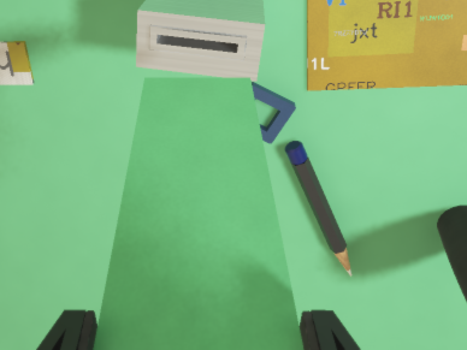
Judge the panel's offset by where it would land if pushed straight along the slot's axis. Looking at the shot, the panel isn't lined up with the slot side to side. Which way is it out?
Right

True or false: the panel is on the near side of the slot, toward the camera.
True

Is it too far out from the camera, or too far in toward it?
Too far in toward the camera, 4.7 mm.

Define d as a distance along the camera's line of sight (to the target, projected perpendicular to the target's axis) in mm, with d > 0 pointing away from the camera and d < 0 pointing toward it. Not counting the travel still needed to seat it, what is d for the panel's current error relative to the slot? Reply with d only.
-4.7

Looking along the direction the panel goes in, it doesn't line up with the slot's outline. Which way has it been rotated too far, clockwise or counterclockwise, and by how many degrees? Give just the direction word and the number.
counterclockwise 4.6

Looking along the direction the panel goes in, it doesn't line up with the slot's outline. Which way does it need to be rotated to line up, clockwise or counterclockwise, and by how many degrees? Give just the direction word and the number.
clockwise 4.6

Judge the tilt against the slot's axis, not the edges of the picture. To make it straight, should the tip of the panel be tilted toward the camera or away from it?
The tip should be tilted 4.5° away from the camera.

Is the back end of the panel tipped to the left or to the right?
right

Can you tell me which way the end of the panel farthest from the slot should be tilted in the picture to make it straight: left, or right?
Left

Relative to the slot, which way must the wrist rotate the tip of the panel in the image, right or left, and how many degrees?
Right, 7.7 degrees
